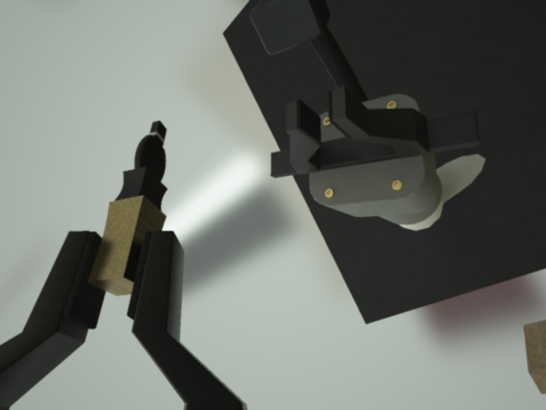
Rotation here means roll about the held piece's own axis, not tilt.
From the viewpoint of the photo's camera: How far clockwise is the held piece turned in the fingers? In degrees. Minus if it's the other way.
-17

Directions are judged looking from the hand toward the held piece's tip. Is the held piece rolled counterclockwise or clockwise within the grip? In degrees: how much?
17° counterclockwise

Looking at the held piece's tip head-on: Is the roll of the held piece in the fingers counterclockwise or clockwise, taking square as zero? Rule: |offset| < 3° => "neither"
clockwise

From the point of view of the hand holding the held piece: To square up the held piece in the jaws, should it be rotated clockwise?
yes
